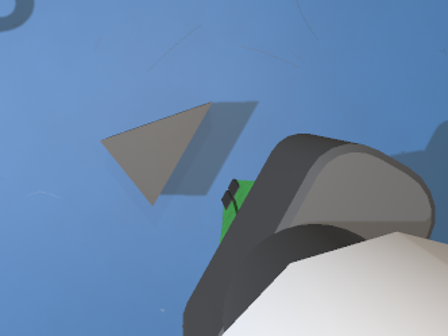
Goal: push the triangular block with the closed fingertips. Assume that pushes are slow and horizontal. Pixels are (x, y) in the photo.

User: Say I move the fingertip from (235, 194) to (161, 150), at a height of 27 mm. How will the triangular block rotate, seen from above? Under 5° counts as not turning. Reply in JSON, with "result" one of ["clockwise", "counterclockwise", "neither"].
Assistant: {"result": "neither"}

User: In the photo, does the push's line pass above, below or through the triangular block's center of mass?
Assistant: Through it

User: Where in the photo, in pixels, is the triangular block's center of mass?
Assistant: (156, 146)

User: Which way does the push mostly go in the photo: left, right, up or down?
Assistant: left
